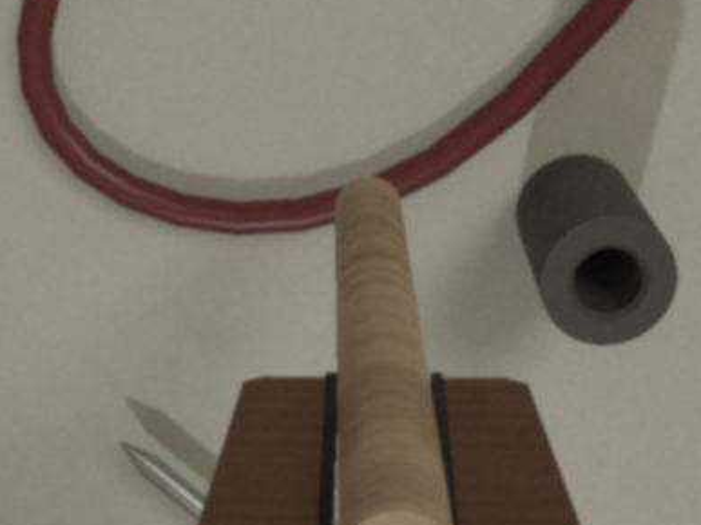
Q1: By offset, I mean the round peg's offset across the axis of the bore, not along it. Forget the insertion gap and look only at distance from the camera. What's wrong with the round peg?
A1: Too close to the camera.

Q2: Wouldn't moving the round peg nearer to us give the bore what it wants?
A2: No

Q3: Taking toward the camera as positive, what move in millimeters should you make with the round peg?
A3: -17.4 mm

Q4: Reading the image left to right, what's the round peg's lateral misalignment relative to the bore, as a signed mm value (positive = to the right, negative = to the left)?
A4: -20.8 mm
